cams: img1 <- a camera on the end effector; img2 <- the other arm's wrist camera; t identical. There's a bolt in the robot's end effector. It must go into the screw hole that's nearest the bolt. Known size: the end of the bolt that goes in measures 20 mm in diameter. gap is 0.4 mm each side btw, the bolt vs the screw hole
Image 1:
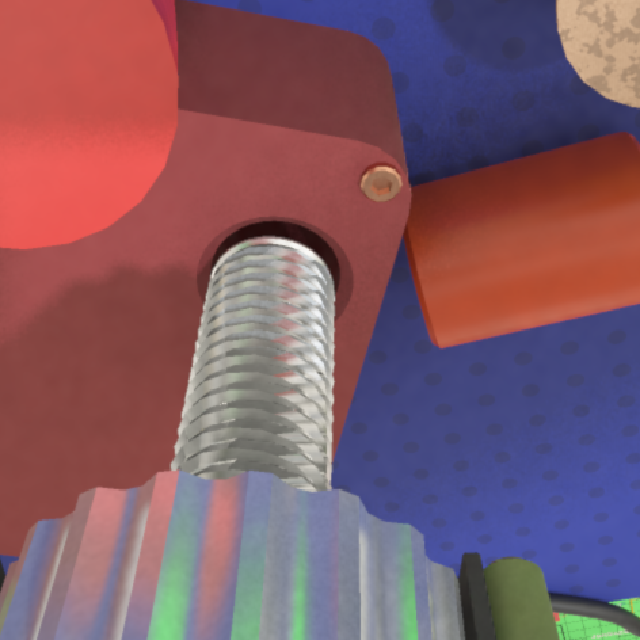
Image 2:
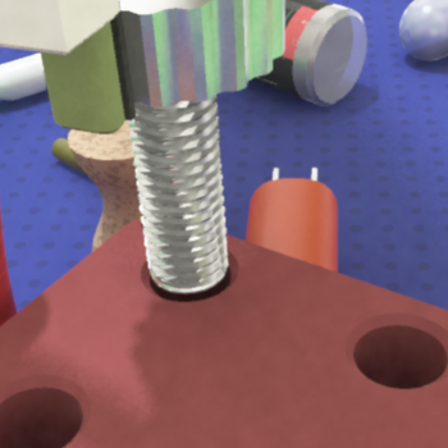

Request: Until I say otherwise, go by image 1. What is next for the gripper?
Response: It's lined up and straight, so guide it straight in.

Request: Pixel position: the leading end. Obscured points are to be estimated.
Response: (272, 284)

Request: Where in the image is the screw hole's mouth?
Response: (275, 283)

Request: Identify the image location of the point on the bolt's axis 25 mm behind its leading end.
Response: (260, 397)

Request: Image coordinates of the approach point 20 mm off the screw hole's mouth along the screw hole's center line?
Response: (269, 368)

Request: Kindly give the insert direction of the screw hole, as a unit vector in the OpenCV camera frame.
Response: [0.01, -0.62, 0.79]

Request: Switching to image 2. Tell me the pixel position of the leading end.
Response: (188, 270)

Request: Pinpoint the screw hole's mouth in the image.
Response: (189, 270)

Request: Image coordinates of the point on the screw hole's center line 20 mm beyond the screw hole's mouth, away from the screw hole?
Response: (182, 202)

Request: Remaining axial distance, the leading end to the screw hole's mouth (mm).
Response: 0.5 mm

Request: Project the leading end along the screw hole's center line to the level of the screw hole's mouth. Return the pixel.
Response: (188, 271)

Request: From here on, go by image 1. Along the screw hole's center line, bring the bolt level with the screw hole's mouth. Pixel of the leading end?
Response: (272, 283)
